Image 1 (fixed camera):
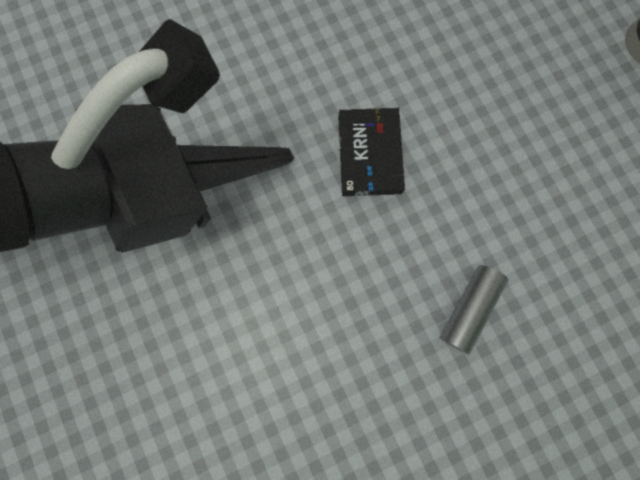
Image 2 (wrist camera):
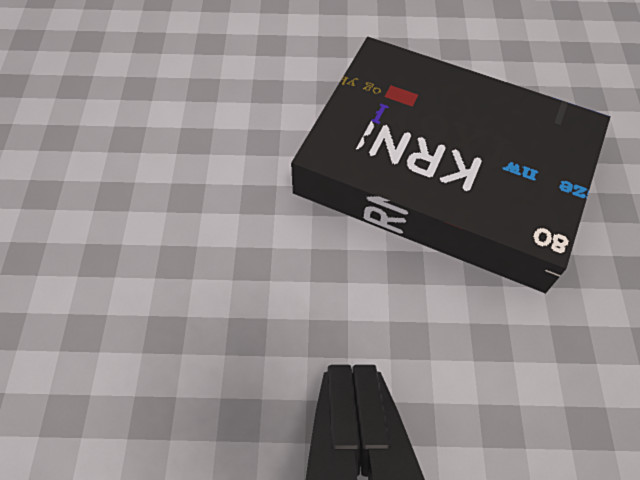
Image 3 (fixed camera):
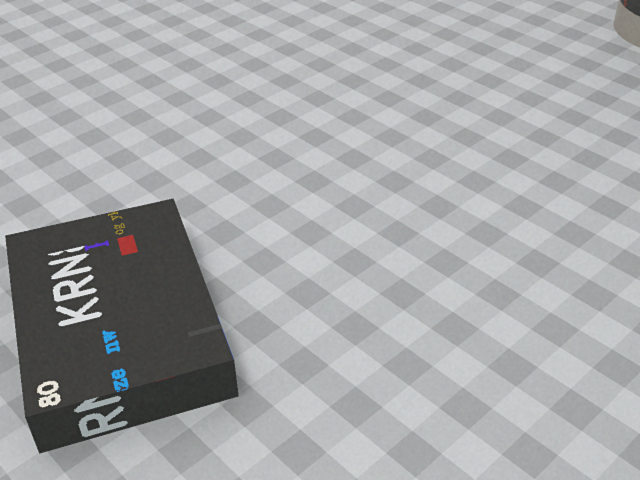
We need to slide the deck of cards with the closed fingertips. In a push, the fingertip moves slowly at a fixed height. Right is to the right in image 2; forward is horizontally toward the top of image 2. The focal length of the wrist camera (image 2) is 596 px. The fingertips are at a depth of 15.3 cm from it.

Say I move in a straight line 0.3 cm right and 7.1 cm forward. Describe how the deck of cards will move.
It slides, and turns clockwise by about 20° (seen from above).
